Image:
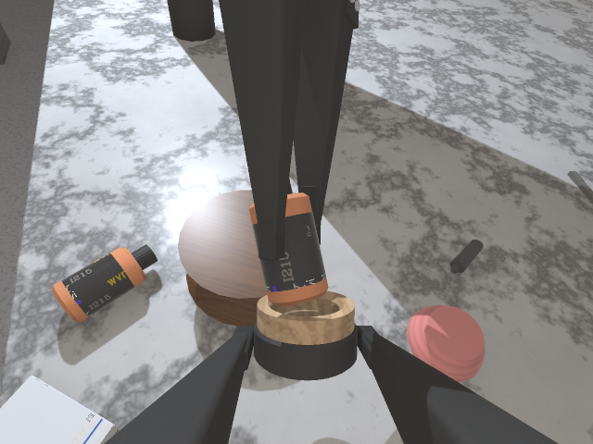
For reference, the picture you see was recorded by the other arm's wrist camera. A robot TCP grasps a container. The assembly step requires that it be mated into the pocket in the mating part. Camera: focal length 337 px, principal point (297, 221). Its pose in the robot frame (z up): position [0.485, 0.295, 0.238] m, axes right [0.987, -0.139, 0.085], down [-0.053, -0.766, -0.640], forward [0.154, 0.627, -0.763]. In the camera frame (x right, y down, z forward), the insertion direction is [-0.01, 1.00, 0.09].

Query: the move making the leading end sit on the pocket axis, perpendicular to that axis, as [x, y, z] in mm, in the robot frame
[3.2, 0.8, -1.0]

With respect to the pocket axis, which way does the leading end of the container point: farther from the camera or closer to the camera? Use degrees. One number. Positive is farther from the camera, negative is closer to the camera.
-5

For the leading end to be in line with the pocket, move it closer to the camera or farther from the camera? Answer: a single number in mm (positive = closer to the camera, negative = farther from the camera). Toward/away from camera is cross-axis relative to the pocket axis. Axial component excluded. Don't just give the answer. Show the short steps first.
Leading end at (299, 297), pocket at (305, 302)
Gap along the axis ≈ 2.9 mm
Pushed straight in, it lands at (299, 304)
Its miss has a component of 1.4 px closer to the camera
Scale that way ≈ 0.73 px/mm
Offset = 1.4 / 0.73 = 1.9 mm
=> -1.9

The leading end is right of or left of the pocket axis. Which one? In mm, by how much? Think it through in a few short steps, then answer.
Leading end at (299, 297), pocket at (305, 302)
Gap along the axis ≈ 2.9 mm
Pushed straight in, it lands at (299, 304)
Its miss has a component of 6.5 px left
Scale that way ≈ 2.22 px/mm
Offset = 6.5 / 2.22 = 2.9 mm
=> left, 2.9 mm
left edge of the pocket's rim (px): (272, 302)
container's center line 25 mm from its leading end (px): (287, 243)
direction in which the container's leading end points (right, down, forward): [0.21, 0.98, -0.01]
